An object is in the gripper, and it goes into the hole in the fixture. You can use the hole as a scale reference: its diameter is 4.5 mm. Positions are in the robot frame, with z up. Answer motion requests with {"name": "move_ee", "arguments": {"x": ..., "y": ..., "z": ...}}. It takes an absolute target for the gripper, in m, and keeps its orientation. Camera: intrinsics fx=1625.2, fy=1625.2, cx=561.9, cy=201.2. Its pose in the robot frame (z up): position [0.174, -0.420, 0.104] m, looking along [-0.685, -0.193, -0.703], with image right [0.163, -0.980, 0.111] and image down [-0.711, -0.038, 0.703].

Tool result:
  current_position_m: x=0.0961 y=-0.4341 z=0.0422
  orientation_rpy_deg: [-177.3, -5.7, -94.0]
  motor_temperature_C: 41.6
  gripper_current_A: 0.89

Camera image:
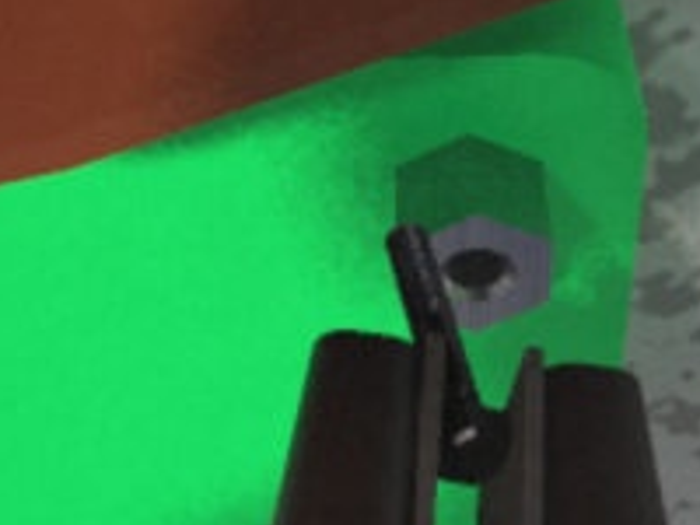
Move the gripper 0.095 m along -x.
{"name": "move_ee", "arguments": {"x": 0.0011, "y": -0.4341, "z": 0.0422}}
